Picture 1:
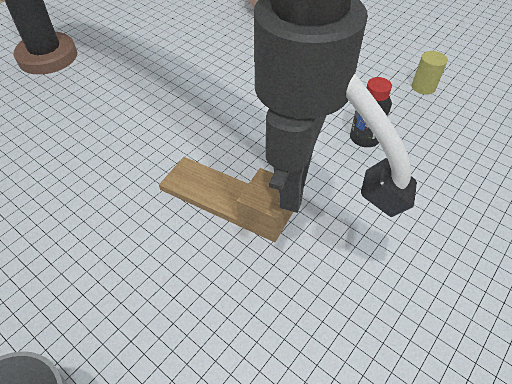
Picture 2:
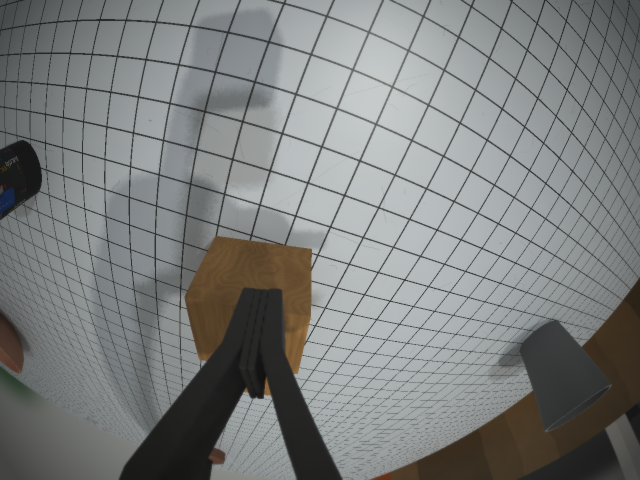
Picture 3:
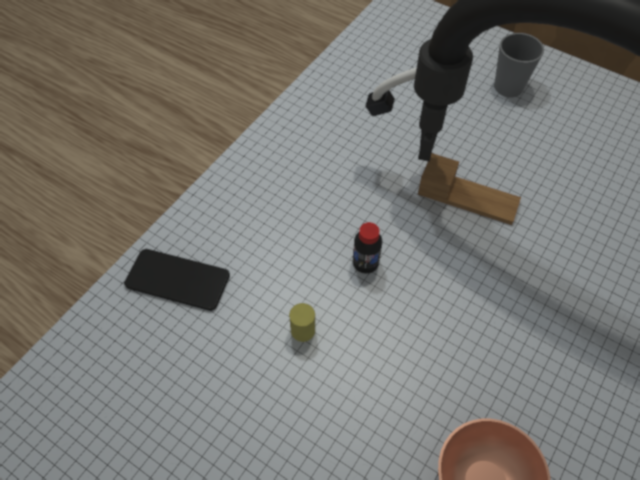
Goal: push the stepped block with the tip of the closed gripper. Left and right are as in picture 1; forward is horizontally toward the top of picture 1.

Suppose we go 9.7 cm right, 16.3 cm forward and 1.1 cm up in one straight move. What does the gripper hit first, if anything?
The bottle
